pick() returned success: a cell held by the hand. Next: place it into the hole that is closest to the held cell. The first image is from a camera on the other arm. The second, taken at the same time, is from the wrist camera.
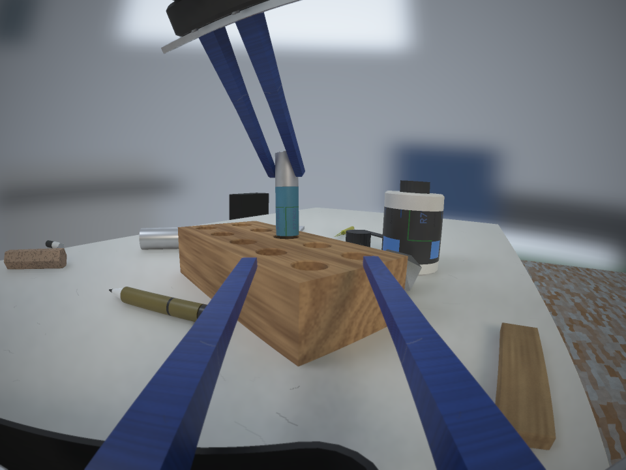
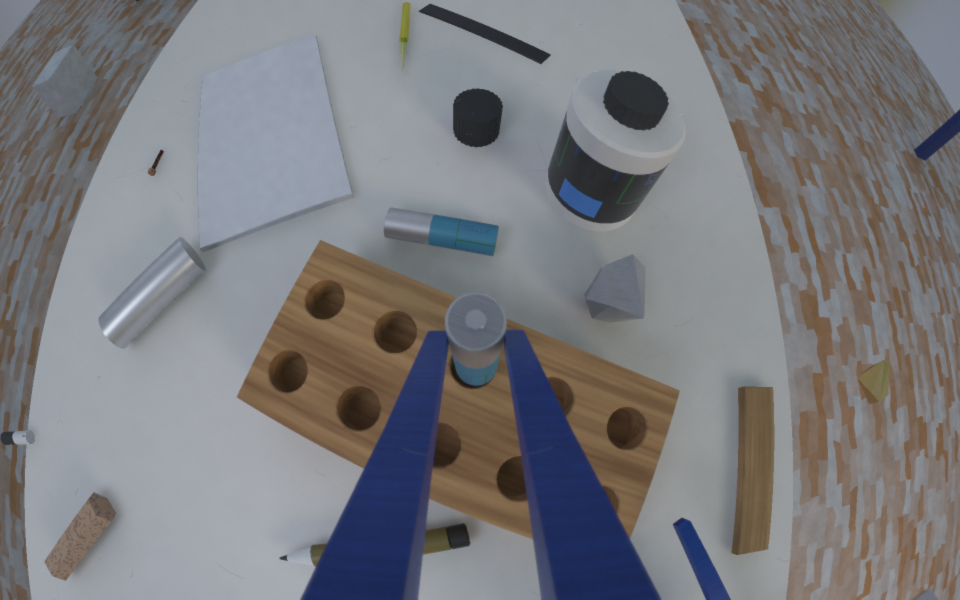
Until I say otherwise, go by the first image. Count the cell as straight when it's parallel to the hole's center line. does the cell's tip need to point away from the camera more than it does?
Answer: yes
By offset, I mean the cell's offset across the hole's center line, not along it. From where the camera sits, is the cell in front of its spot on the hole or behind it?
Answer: in front
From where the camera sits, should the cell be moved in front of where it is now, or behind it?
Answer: behind
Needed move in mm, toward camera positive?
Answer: -1 mm
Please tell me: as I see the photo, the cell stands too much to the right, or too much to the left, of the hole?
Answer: Too much to the right
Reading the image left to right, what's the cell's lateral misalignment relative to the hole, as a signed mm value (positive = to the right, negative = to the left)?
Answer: +1 mm
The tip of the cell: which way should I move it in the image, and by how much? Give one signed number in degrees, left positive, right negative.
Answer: 2°
